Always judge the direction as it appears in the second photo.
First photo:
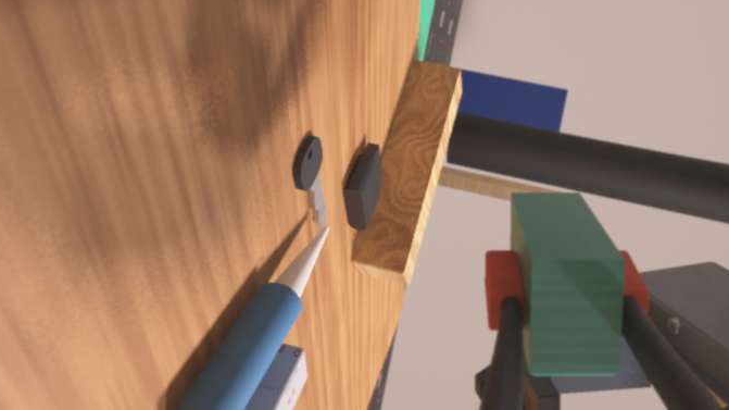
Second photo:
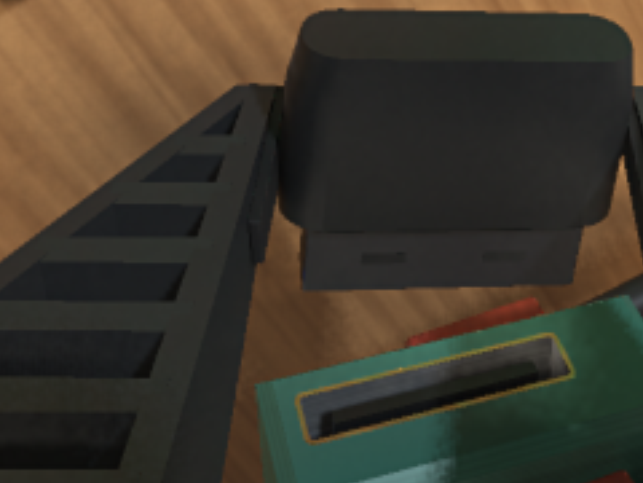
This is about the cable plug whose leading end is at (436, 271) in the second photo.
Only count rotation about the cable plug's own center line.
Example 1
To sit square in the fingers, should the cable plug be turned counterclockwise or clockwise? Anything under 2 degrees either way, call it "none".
Clockwise
